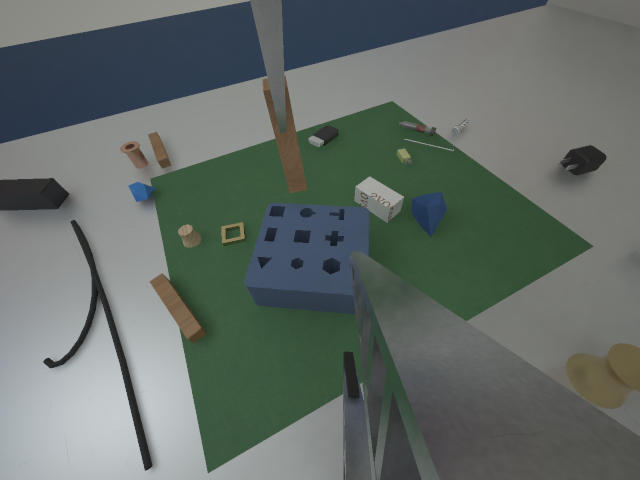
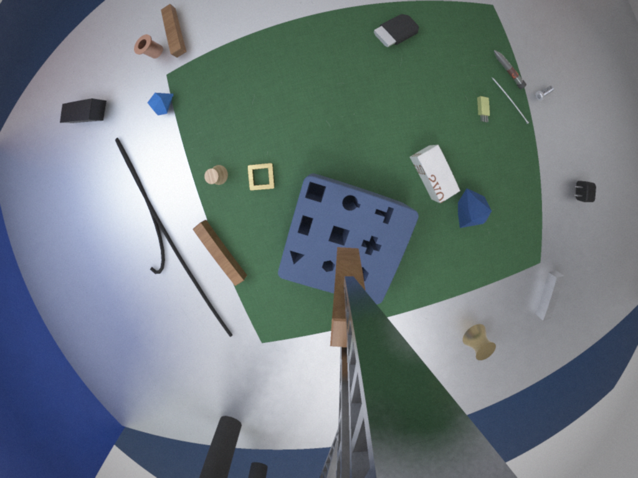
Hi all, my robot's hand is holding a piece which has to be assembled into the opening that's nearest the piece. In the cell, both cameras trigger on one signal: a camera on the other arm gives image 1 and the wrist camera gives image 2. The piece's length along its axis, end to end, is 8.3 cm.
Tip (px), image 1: [297, 186]
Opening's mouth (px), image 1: [302, 236]
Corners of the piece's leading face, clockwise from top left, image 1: [289, 182], [304, 179], [306, 190], [290, 193]
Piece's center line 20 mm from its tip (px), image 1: [293, 166]
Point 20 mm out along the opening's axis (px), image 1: [300, 223]
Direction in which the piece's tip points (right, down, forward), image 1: [0.10, 0.59, 0.80]
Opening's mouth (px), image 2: [338, 235]
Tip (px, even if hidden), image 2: [347, 257]
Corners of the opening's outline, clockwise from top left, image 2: [333, 225], [349, 230], [344, 245], [328, 241]
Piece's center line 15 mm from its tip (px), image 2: [347, 266]
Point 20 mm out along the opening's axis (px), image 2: [339, 242]
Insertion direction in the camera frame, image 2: [0.03, -0.30, 0.95]
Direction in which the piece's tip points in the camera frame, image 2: [0.09, -0.30, 0.95]
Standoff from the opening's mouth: 62.3 mm
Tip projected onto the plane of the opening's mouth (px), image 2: [342, 231]
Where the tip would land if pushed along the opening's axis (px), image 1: [304, 232]
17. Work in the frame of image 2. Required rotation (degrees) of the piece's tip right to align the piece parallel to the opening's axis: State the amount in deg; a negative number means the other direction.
-3
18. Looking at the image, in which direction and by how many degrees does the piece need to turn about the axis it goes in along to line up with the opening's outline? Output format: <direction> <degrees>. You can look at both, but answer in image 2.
clockwise 15
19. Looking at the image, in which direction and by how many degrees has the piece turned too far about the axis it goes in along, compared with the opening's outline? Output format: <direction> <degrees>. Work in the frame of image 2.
counterclockwise 15
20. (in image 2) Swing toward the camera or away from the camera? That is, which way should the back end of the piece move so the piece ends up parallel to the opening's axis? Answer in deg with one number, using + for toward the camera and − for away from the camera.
-1
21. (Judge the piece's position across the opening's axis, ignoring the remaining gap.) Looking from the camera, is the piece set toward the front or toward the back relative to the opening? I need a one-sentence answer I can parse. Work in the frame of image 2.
It is set toward the front.
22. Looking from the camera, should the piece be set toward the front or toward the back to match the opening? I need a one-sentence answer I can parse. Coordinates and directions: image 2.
It should be set toward the back.
